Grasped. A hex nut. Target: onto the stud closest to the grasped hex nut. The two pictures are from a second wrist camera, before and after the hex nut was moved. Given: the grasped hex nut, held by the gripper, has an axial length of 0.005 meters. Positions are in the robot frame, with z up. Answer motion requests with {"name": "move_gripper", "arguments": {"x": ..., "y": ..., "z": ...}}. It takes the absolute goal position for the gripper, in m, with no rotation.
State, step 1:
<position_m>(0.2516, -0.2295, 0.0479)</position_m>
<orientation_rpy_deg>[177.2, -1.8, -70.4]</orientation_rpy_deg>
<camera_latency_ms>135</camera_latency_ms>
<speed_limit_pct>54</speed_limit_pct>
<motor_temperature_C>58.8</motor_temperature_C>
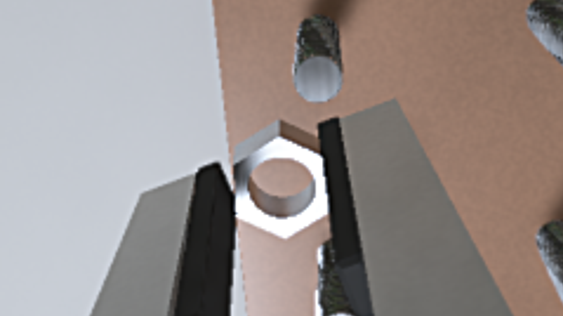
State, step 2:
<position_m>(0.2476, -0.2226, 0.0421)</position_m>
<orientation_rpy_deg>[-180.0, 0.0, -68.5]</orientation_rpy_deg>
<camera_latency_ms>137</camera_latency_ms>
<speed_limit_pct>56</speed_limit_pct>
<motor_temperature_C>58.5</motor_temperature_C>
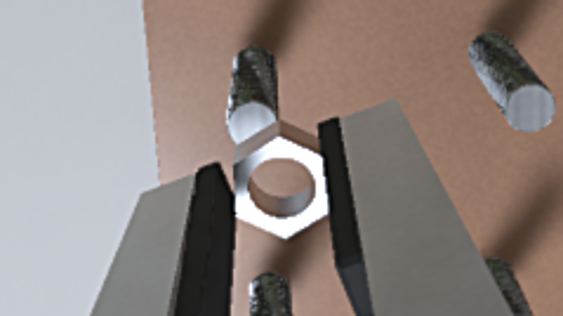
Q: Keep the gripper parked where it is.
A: {"name": "move_gripper", "arguments": {"x": 0.2476, "y": -0.2226, "z": 0.0421}}
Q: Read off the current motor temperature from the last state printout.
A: 58.5 C
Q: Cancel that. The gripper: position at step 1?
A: (0.2516, -0.2295, 0.0479)
